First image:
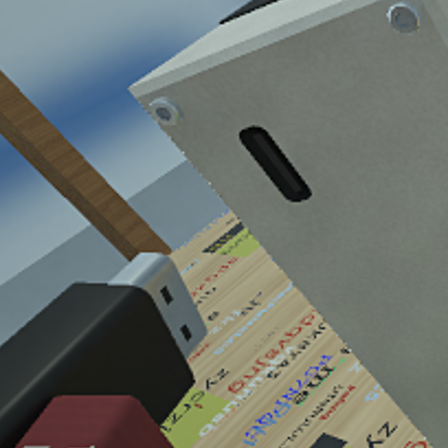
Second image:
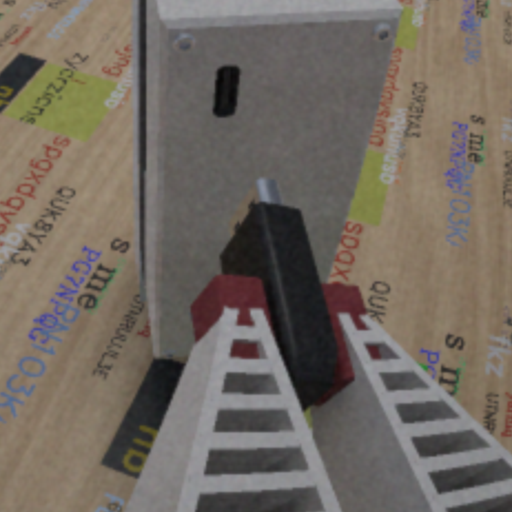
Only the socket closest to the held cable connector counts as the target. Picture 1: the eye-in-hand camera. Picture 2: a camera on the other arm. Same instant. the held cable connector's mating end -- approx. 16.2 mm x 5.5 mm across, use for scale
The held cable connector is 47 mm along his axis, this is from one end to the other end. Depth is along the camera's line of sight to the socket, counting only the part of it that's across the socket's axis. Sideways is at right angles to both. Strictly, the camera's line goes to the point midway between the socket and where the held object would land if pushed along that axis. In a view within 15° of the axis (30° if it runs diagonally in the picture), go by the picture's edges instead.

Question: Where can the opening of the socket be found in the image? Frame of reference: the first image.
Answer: (276,165)
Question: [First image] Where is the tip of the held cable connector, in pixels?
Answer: (174,295)
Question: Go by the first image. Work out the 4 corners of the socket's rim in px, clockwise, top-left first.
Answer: (233,132), (260,122), (315,196), (290,205)
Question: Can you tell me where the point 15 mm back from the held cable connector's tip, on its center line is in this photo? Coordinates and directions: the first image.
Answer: (105,369)
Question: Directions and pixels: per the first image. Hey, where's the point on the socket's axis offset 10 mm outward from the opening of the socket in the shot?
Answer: (251,193)
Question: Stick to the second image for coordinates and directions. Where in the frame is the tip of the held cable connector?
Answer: (252,204)
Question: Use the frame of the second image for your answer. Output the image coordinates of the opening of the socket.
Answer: (226,92)
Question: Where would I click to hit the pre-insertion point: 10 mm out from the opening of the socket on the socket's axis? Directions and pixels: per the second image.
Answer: (233,118)
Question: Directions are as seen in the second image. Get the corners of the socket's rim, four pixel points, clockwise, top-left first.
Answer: (216,66), (241,64), (235,116), (212,117)
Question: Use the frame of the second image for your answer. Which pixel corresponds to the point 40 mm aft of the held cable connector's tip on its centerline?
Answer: (287,365)
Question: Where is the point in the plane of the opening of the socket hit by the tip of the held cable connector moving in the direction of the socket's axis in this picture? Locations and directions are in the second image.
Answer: (223,96)
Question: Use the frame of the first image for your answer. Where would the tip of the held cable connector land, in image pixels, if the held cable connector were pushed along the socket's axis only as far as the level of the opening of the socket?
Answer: (278,172)
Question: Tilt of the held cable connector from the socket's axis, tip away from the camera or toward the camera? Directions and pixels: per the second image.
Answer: Away
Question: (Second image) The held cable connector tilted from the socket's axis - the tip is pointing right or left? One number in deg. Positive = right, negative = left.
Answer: +2.0
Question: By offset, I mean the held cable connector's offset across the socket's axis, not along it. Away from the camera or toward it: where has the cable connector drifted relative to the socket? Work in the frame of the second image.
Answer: Away from it
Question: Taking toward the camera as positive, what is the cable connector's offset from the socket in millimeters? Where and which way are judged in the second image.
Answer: -1 mm
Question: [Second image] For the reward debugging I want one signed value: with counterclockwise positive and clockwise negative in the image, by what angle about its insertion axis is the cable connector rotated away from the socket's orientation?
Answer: -20.2°
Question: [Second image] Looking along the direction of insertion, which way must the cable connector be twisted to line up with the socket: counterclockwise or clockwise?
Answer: counterclockwise
